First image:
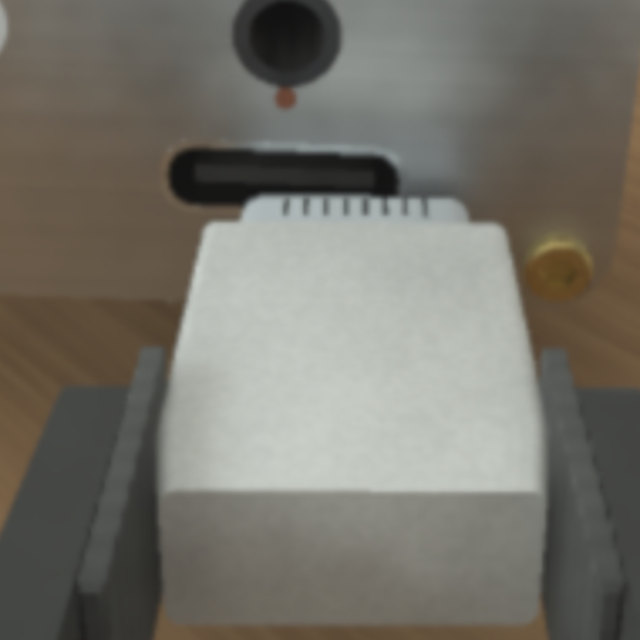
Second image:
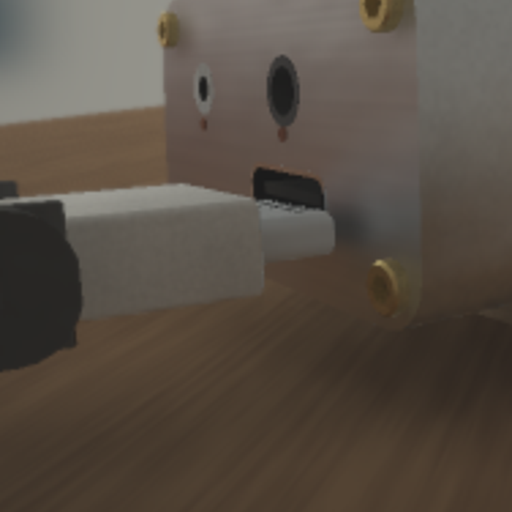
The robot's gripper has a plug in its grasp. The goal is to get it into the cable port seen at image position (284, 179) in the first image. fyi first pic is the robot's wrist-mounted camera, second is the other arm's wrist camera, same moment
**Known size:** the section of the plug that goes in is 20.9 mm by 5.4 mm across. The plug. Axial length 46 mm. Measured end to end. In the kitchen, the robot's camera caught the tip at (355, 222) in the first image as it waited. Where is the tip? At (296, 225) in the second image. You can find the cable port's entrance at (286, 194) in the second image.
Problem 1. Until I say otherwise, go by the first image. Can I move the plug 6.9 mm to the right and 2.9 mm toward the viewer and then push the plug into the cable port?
No. That move goes the wrong way. Move the plug 6.9 mm to the left and 2.9 mm toward the viewer. Then slide it straight in.
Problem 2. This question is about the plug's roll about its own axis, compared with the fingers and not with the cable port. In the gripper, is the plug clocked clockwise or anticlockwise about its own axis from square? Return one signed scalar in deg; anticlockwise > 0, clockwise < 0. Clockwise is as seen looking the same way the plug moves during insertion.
0
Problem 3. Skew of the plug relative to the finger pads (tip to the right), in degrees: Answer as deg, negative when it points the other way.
0
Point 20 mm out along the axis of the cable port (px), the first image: (270, 285)
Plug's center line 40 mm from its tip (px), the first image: (353, 497)
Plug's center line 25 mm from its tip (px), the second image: (111, 247)
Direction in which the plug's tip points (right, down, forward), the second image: [0.81, -0.05, 0.59]
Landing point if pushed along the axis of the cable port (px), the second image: (310, 223)
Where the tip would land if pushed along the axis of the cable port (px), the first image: (355, 212)
